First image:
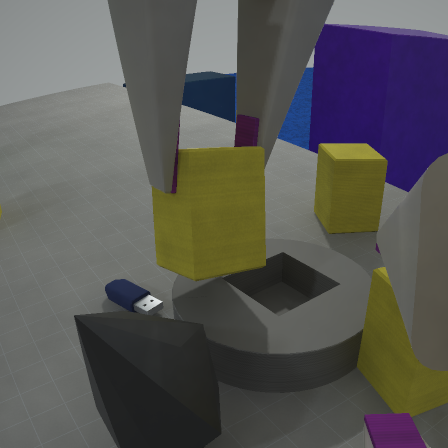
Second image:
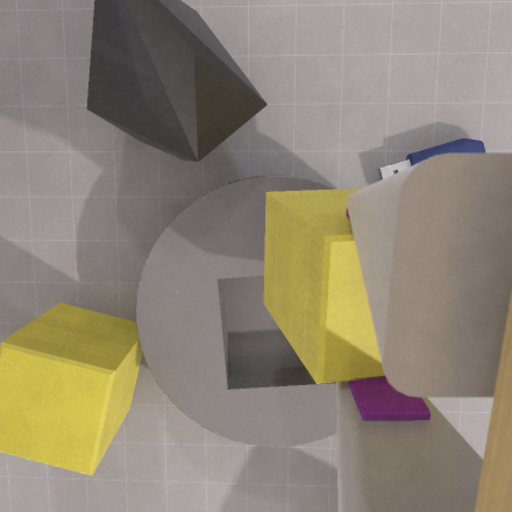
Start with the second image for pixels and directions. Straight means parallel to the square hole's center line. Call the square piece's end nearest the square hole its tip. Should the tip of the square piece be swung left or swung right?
It should be swung right.
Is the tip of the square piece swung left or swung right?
It's swung left.
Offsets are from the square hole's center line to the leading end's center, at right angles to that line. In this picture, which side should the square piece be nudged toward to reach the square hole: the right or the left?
It should be nudged toward the left.
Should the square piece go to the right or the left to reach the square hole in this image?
The left
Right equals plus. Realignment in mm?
-12 mm
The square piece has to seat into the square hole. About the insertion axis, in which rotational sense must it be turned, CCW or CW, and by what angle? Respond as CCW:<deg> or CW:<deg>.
CCW:4
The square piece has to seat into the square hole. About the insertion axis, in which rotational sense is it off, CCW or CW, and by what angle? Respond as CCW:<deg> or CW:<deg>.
CW:4
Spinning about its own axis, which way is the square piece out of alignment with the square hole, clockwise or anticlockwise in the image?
It's out clockwise.
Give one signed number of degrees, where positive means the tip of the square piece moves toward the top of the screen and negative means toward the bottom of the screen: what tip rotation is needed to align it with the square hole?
-8
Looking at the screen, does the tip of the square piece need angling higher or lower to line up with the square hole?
Lower
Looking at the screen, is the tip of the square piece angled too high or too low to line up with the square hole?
Too high
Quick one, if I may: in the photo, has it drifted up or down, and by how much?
Up, 35 mm
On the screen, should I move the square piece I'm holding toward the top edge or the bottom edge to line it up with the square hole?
bottom
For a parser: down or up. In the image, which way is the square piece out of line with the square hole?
up
